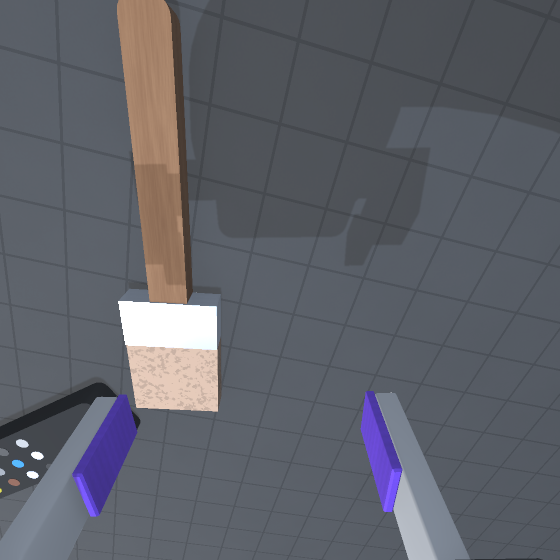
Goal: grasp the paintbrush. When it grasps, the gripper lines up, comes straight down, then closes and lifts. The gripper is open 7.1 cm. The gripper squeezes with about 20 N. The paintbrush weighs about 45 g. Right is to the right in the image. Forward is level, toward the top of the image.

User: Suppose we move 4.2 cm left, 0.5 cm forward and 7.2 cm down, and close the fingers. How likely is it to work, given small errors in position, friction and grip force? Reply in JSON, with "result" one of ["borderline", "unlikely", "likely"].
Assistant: {"result": "likely"}

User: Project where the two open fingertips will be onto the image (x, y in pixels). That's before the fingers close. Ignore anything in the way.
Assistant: (106, 291) and (246, 289)

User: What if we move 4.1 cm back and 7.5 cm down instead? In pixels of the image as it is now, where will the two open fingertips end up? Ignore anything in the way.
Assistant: (199, 361) and (323, 359)

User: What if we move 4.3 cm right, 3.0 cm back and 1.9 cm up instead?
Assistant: (273, 538) and (512, 534)
